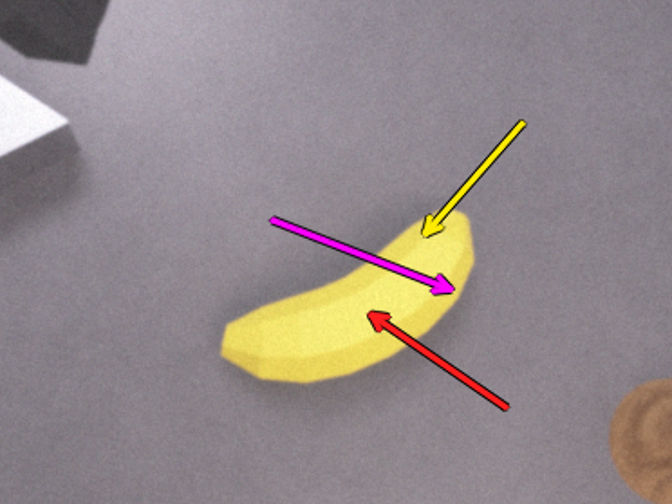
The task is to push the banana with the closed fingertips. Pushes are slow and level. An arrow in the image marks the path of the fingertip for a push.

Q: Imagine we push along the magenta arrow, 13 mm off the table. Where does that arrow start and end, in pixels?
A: From (273, 220) to (450, 289)

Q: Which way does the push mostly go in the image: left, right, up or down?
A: right

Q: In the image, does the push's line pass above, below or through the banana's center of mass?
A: Above it

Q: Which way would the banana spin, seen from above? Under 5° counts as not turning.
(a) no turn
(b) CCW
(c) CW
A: c
